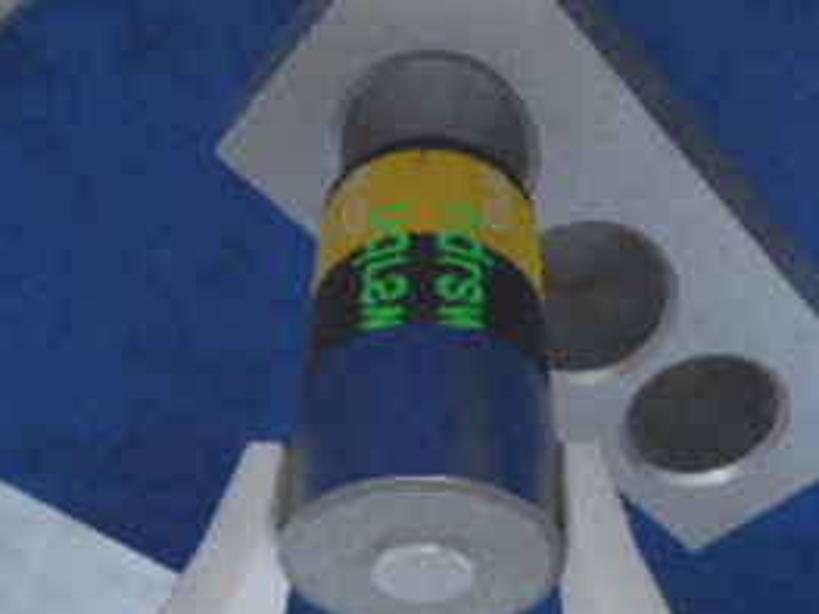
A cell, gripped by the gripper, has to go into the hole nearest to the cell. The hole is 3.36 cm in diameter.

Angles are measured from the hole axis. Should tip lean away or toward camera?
away
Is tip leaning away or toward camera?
toward
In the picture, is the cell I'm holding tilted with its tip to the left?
Yes
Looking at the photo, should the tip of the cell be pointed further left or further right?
It should be pointed further right.
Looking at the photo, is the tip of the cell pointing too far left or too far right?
It's pointing too far left.
